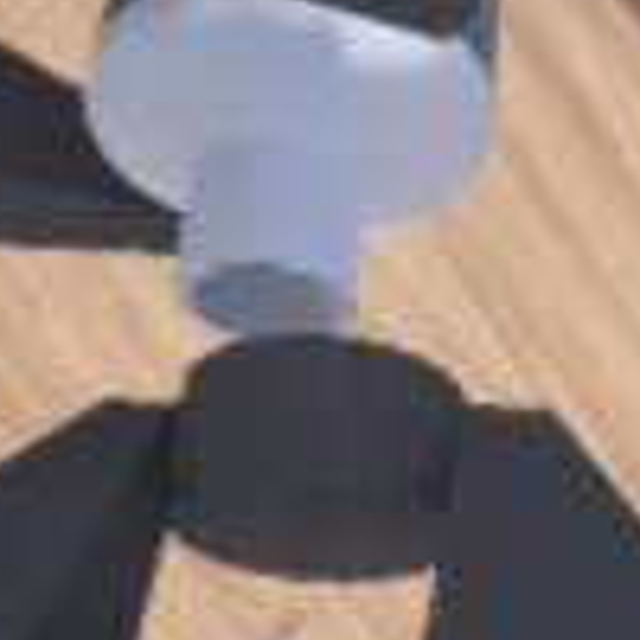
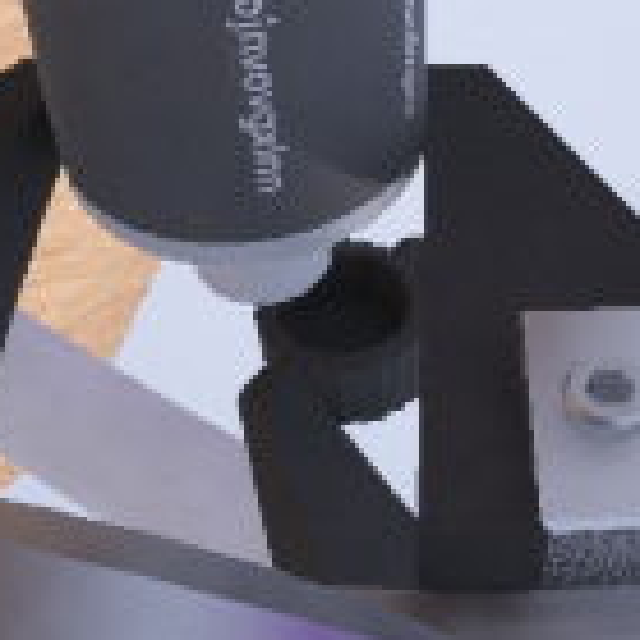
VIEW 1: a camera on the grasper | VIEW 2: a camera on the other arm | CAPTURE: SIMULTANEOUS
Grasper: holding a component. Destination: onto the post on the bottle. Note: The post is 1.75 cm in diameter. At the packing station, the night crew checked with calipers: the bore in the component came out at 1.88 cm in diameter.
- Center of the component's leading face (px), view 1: [324, 398]
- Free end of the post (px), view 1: [263, 306]
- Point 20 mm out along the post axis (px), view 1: [240, 507]
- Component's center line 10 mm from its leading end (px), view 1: [317, 508]
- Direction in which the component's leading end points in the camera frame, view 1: [-0.02, -0.85, 0.53]
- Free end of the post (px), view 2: [262, 255]
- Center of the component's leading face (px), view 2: [343, 301]
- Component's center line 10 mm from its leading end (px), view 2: [348, 346]
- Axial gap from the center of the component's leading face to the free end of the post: 12 mm
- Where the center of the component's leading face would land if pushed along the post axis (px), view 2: [337, 240]
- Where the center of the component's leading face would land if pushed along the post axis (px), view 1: [336, 275]
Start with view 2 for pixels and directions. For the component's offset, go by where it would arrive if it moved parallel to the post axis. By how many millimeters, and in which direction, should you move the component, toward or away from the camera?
1 mm toward the camera
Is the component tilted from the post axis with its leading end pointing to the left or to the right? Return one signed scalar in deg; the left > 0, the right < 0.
1.2
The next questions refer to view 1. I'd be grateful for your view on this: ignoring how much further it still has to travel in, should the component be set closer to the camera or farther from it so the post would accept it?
farther
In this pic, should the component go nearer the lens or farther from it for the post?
Farther
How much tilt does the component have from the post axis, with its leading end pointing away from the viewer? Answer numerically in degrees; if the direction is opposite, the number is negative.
0.9
